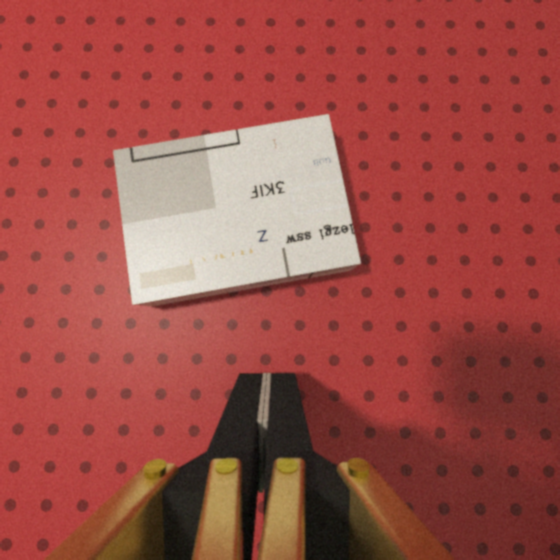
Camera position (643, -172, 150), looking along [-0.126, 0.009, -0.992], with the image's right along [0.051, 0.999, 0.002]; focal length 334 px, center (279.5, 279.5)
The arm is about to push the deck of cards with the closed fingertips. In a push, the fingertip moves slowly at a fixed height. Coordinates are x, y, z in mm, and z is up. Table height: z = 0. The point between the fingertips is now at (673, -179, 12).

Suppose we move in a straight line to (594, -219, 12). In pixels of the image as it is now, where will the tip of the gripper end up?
(164, 212)

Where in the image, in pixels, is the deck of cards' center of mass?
(237, 213)

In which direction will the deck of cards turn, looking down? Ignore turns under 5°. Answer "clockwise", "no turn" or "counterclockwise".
clockwise
